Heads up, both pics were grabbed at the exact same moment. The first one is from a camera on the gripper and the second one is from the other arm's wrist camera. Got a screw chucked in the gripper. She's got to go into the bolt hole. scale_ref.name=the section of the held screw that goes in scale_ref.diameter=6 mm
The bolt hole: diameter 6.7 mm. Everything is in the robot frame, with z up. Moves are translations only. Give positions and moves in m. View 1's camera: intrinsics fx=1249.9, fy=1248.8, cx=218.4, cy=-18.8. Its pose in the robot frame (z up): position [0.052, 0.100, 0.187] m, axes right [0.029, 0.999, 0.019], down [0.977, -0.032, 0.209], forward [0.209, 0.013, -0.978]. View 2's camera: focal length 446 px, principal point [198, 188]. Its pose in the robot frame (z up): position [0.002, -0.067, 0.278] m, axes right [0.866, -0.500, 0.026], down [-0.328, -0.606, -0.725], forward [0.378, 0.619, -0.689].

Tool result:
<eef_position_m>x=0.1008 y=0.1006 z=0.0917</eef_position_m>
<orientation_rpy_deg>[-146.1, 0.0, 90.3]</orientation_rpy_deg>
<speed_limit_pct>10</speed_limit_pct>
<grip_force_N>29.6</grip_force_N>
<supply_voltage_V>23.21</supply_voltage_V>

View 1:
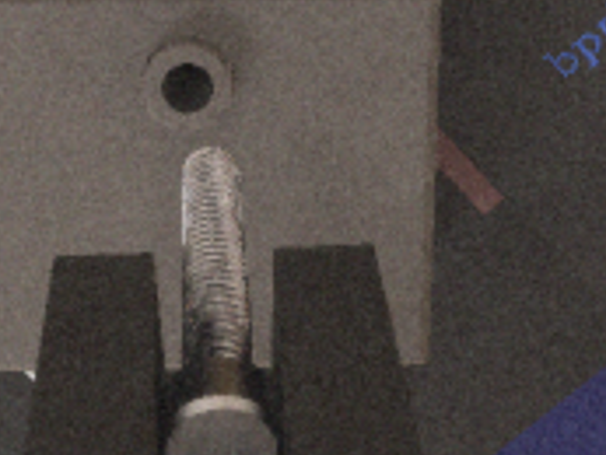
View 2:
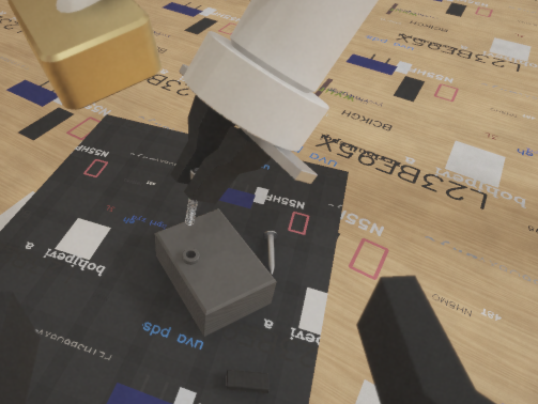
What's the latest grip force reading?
29.6 N

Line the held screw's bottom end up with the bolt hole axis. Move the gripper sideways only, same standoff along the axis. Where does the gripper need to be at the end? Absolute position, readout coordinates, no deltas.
x=0.1009 y=0.0980 z=0.0917
